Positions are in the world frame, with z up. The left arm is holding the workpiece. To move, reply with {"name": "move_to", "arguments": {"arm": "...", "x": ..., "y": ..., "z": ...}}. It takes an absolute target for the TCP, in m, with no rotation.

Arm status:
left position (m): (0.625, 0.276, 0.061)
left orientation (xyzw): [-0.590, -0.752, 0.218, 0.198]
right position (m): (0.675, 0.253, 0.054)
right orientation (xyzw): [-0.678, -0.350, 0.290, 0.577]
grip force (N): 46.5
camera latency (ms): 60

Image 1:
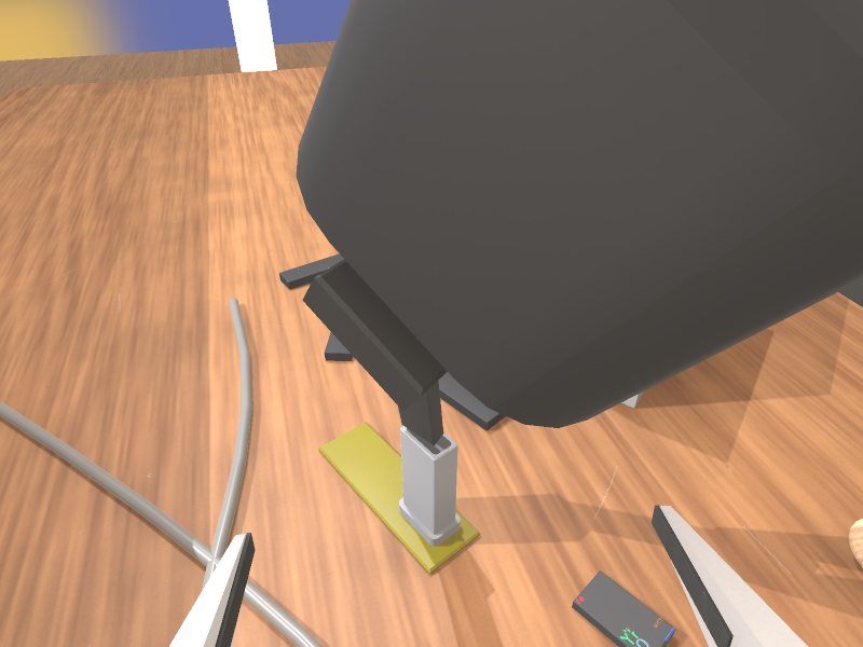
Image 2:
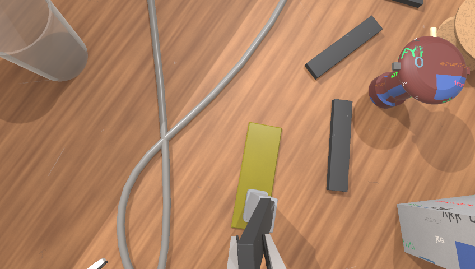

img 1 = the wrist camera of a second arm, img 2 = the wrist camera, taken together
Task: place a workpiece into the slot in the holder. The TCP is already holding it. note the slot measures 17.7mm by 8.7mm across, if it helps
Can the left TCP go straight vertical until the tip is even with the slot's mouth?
{"name": "move_to", "arguments": {"arm": "left", "x": 0.625, "y": 0.276, "z": 0.059}}

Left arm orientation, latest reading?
[-0.590, -0.752, 0.218, 0.198]

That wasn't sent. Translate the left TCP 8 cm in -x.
{"name": "move_to", "arguments": {"arm": "left", "x": 0.545, "y": 0.276, "z": 0.061}}
